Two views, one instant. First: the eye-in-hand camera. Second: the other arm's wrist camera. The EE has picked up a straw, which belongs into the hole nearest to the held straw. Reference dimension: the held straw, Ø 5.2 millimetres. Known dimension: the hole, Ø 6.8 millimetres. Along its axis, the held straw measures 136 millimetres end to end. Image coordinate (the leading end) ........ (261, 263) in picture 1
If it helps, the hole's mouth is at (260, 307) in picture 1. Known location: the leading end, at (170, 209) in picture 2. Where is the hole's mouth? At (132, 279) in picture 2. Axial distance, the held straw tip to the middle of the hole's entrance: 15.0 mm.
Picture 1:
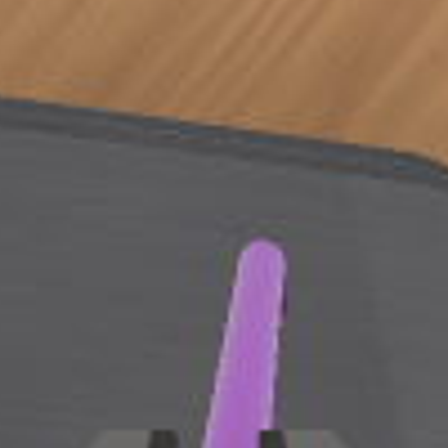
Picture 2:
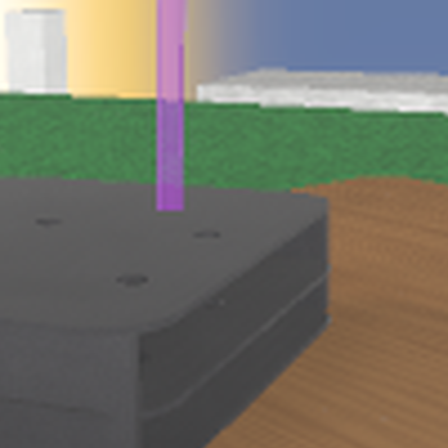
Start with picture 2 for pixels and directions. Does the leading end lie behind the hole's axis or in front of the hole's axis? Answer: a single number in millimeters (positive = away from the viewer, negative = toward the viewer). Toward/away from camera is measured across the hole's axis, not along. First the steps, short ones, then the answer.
Leading end at (170, 209), hole at (132, 279)
Gap along the axis ≈ 15.0 mm
Pushed straight in, it lands at (172, 281)
Its miss has a component of 2.8 px toward the viewer
Scale that way ≈ 1.32 px/mm
Offset = 2.8 / 1.32 = 2.1 mm
So: -2.1
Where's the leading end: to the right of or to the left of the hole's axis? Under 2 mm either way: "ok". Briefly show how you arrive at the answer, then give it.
Leading end at (170, 209), hole at (132, 279)
Gap along the axis ≈ 15.0 mm
Pushed straight in, it lands at (172, 281)
Its miss has a component of 39.7 px to the right
Scale that way ≈ 4.95 px/mm
Offset = 39.7 / 4.95 = 8.0 mm
So: right
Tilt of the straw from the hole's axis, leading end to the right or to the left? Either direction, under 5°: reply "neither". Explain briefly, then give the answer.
Leading end at (170, 209)
30 mm back along its center line: (171, 58)
If it were straight, that would be at (166, 59)
The difference has a component of 4.4 px to the right
At about 5.14 px/mm, that's 4.4 / 5.14 = 0.9 mm
Its tail end leans asin(0.9 / 30) = 2° that way, so its leading end points to the left
So: neither
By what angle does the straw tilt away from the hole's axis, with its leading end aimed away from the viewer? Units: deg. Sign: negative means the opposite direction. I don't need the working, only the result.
-2
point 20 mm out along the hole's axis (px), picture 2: (129, 183)
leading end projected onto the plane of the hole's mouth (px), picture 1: (258, 240)
